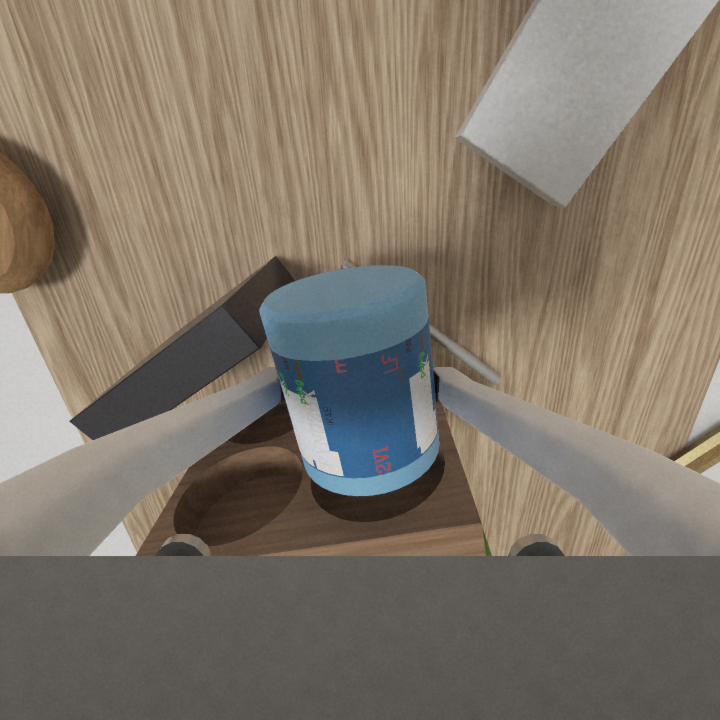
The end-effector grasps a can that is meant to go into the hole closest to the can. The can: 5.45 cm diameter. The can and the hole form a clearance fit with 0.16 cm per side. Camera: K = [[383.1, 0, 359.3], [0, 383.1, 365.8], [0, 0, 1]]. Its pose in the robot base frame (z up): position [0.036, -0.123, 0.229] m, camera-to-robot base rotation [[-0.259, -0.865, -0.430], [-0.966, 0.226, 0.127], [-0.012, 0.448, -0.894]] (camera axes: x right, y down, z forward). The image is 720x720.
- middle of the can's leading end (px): (371, 448)
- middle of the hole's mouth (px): (376, 466)
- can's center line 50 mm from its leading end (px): (349, 335)
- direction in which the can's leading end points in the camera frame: [0.16, 0.88, 0.44]
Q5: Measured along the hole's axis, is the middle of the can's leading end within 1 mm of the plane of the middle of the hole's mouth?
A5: no
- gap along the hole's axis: 12 mm
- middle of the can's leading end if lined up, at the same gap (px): (370, 444)
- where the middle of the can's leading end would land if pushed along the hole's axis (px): (377, 471)
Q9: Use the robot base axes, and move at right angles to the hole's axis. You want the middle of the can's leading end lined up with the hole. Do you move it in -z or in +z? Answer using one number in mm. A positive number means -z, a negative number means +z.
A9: +3
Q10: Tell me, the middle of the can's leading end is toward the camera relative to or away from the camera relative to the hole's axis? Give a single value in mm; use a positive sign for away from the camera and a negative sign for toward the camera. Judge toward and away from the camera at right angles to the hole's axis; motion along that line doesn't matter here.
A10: -3
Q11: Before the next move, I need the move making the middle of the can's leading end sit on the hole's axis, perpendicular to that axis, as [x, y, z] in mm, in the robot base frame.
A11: [0.0, 0.4, -3.1]
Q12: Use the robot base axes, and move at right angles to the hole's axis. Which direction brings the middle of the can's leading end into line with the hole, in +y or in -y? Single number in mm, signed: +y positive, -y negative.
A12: 0
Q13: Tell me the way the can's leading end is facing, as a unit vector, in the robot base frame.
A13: [-0.99, 0.10, 0.00]
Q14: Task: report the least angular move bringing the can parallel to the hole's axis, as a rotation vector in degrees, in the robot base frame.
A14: [0, 0, 4]
